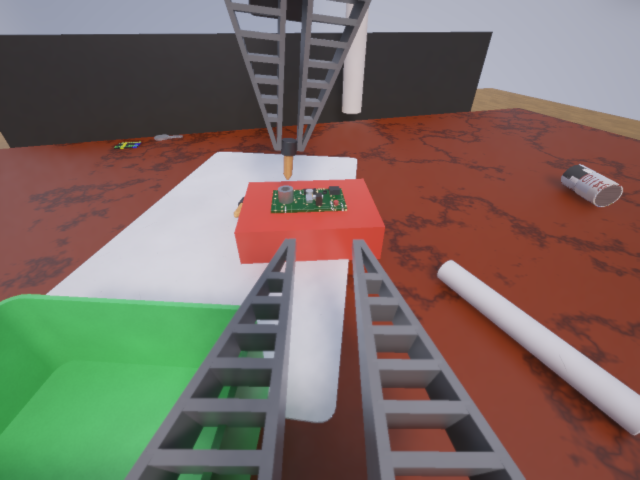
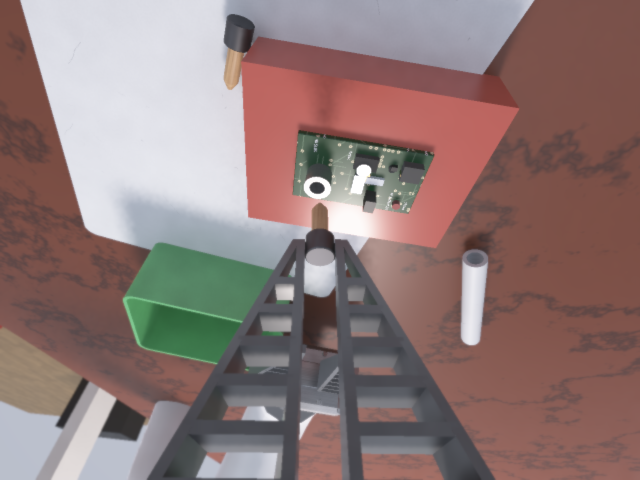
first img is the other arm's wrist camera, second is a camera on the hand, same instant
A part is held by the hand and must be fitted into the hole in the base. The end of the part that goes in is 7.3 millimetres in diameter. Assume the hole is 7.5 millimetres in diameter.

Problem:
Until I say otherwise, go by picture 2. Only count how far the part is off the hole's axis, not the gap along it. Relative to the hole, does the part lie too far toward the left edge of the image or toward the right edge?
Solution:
It lies too far toward the right edge.
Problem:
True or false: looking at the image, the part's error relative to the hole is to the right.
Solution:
True
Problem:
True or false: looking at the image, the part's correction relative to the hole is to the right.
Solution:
False
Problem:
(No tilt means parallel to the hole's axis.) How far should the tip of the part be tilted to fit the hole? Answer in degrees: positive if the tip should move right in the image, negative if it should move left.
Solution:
+6°
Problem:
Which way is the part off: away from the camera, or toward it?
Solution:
away
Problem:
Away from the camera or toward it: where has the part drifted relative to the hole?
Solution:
Away from it
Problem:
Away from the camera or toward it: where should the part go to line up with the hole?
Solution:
Toward it
